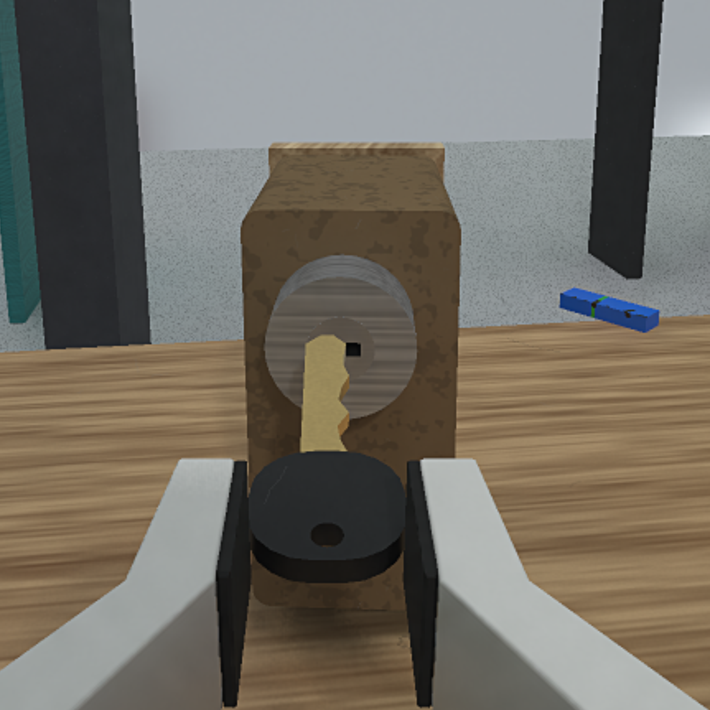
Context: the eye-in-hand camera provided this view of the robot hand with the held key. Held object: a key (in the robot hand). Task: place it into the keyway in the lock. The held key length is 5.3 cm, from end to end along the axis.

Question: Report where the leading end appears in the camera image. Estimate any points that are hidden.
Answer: (327, 341)
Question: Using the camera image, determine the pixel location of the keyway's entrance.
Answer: (340, 349)
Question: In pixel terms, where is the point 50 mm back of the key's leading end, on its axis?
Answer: (327, 553)
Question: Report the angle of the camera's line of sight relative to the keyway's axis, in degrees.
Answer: 24 degrees
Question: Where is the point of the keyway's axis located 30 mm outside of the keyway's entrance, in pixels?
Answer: (333, 428)
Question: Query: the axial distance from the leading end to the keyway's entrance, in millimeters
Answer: 13.1 mm
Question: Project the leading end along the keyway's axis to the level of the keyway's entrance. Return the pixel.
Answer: (330, 313)
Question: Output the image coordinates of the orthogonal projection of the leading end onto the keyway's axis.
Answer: (337, 380)
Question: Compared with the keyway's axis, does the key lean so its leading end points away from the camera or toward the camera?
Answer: toward
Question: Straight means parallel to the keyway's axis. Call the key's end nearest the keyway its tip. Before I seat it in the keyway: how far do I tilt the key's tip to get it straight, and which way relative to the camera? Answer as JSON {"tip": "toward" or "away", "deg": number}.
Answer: {"tip": "away", "deg": 6}
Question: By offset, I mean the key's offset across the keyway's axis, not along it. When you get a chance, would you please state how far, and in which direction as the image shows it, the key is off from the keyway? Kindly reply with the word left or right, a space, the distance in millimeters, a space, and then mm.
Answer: left 2.6 mm
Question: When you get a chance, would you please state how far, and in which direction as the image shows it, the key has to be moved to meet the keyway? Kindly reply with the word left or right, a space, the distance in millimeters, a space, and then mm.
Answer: right 2.6 mm
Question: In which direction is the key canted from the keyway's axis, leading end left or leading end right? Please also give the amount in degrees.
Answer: left, 4 degrees
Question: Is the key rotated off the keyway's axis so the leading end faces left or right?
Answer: left
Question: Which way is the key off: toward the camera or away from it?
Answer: Toward the camera, 7.1 mm.
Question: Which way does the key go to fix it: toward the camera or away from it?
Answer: Away from the camera, 7.1 mm.
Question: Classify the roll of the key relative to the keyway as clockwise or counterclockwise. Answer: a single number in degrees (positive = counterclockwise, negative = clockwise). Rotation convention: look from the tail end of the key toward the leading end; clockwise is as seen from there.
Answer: -1
